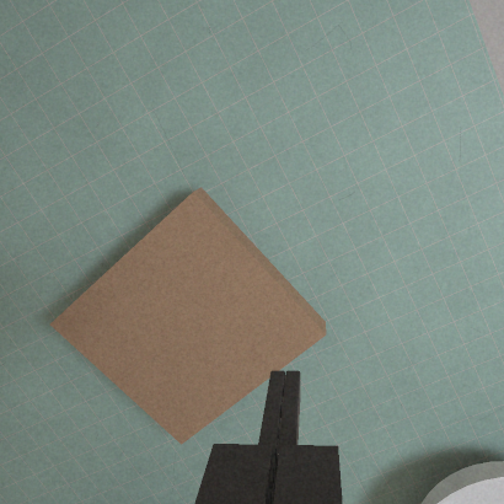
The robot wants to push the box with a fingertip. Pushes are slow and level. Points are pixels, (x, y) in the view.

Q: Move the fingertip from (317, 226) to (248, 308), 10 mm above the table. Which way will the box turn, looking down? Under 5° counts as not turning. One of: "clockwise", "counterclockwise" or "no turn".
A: clockwise
